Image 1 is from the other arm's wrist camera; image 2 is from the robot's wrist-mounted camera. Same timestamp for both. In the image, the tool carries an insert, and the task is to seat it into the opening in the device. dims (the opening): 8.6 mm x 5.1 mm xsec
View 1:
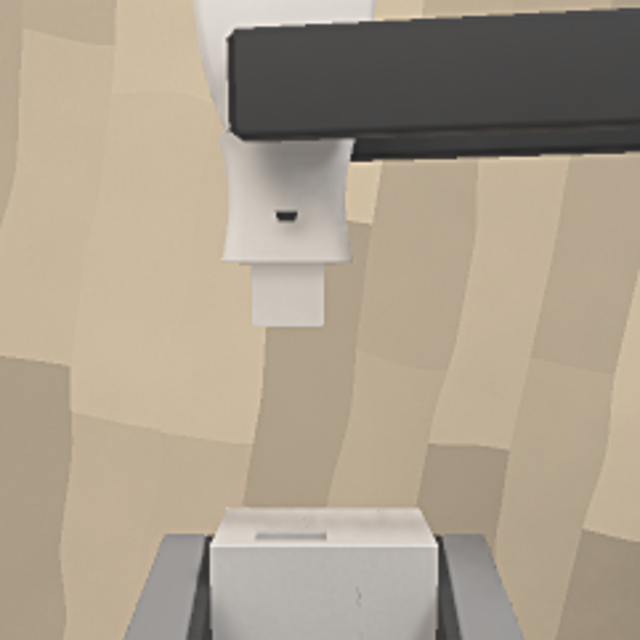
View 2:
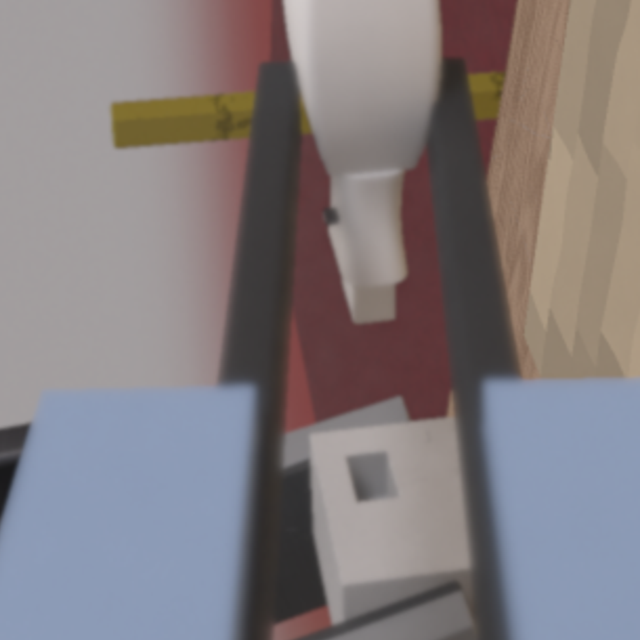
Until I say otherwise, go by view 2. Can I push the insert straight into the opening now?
Yes. It's lined up and straight, so push it straight in.
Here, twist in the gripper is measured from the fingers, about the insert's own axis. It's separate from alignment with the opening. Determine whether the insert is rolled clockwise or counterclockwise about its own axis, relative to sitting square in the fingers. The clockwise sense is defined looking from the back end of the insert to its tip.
counterclockwise
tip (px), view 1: (288, 326)
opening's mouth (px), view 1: (290, 535)
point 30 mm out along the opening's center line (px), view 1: (288, 277)
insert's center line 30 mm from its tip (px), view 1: (285, 36)
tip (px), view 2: (368, 302)
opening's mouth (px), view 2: (372, 475)
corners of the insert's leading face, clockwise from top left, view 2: (344, 286), (381, 282), (393, 319), (355, 323)
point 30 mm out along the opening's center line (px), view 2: (367, 261)
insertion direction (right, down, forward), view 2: [0.02, 0.90, 0.44]
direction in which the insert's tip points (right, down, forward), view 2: [0.03, 0.90, 0.44]
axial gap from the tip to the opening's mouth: 25 mm
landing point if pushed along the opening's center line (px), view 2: (372, 475)
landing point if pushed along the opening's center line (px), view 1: (290, 535)
